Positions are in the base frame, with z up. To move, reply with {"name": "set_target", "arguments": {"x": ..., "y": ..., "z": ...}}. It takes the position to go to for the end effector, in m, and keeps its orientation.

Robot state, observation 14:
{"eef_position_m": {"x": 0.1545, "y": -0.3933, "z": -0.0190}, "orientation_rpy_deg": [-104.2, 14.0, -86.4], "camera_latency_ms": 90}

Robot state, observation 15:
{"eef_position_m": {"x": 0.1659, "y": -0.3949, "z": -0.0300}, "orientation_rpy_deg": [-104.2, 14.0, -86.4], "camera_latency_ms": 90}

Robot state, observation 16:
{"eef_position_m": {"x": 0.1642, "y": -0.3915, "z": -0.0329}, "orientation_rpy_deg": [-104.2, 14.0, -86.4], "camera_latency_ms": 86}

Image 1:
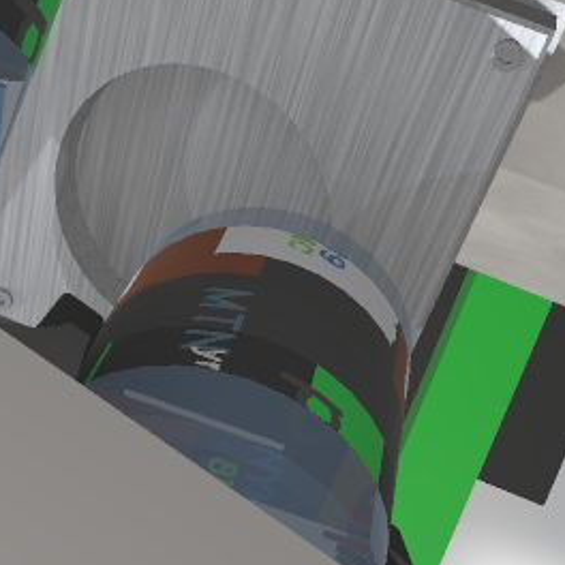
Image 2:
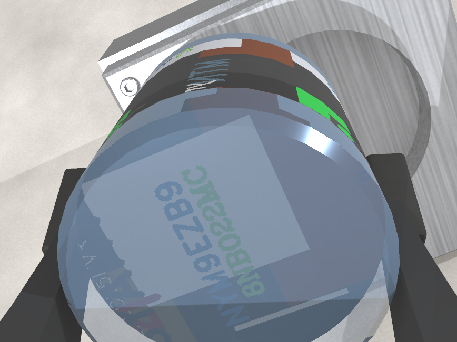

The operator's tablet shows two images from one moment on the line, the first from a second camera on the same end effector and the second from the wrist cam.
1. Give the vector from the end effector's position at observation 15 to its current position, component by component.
{"x": -0.0017, "y": 0.0034, "z": -0.0029}
